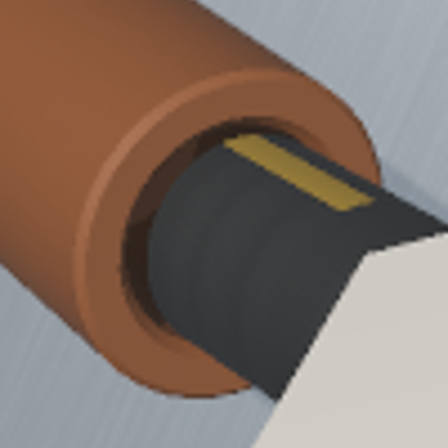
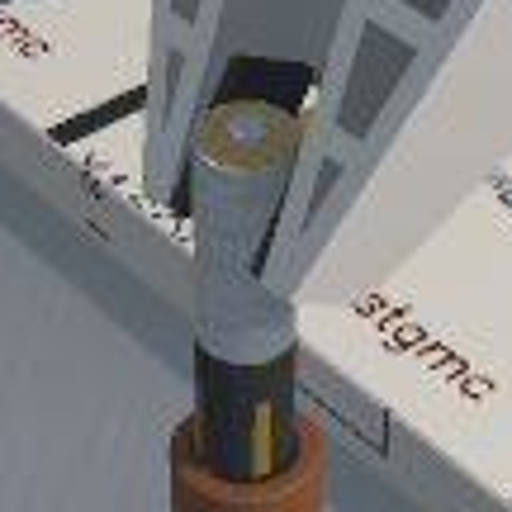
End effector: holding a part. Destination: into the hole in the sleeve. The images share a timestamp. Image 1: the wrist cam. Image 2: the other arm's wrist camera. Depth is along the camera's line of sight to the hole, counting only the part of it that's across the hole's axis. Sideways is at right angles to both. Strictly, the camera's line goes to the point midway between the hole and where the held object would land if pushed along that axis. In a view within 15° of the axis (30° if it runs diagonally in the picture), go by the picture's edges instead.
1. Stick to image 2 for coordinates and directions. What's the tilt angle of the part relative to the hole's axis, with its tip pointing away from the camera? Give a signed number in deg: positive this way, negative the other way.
4
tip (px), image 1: x=244, y=241
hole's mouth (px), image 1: x=236, y=238
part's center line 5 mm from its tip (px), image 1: x=296, y=273
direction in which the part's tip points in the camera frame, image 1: [-0.48, -0.18, 0.86]
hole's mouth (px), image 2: x=245, y=445
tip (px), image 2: x=243, y=442
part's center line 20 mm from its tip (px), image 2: x=245, y=311
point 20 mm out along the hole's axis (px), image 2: x=241, y=304
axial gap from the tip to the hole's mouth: 0.5 mm
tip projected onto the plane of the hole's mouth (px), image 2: x=244, y=446
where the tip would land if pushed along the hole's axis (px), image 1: x=238, y=237
